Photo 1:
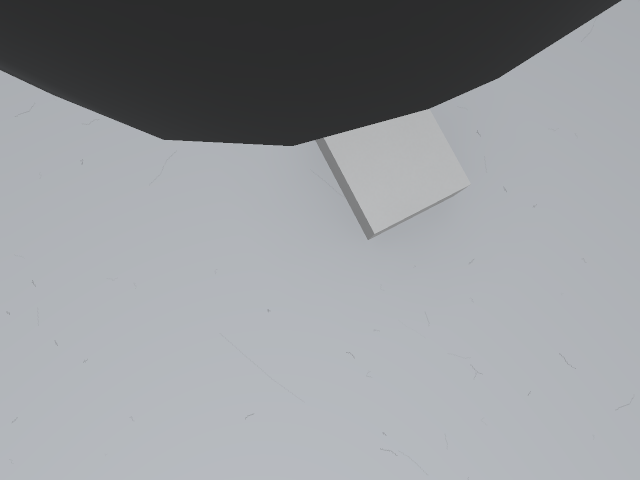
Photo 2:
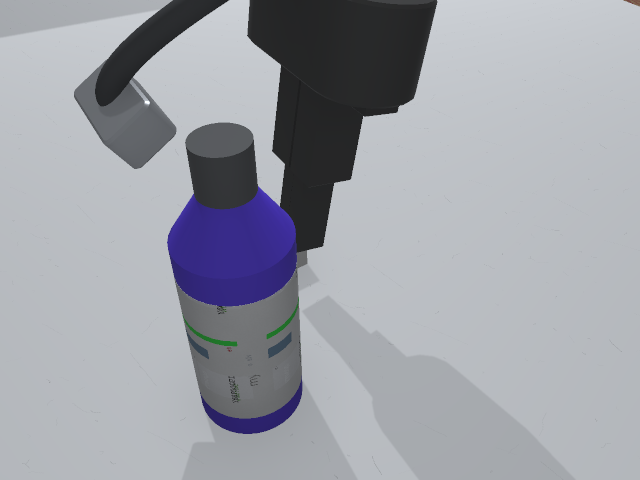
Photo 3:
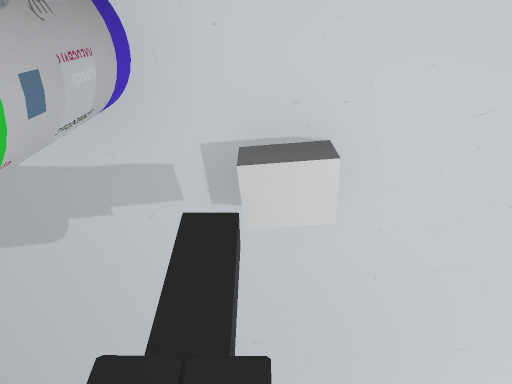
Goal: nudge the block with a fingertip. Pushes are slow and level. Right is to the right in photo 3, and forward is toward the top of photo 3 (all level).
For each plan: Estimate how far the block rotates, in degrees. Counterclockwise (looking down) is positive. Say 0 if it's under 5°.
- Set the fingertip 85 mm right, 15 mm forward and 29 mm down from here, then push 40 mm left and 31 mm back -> -38
